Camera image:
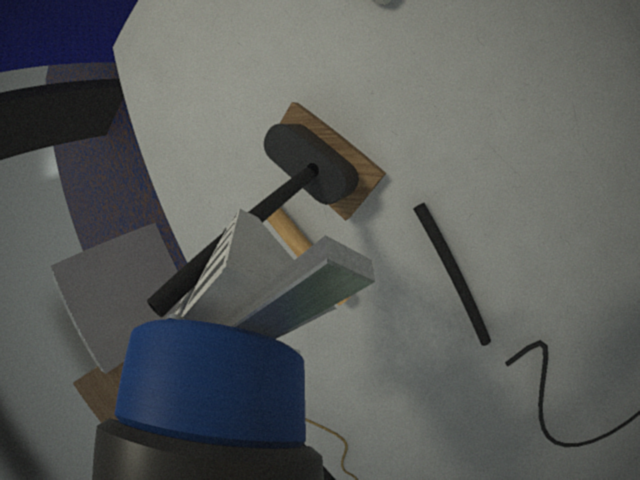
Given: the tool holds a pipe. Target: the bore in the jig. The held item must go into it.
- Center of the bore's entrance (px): [312, 170]
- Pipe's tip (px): [308, 174]
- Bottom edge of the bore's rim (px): [314, 177]
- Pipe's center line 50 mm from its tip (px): [255, 217]
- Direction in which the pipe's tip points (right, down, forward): [0.46, -0.56, 0.69]
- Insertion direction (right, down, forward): [0.47, -0.33, 0.82]
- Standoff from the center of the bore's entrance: 0.12 cm
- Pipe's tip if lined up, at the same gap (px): [311, 170]
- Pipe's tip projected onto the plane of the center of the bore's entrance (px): [309, 173]
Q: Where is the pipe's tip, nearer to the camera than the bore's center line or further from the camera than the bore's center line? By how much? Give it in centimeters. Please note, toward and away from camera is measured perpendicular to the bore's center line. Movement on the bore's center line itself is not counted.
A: Further, 0.28 cm
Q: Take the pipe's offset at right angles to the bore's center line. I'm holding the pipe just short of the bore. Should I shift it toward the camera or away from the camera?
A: I should shift it toward the camera.
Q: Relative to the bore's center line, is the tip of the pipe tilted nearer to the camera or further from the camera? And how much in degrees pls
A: Nearer, 5°
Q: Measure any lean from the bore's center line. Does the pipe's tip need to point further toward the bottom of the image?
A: Yes
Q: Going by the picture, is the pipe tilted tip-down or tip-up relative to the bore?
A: tip-up
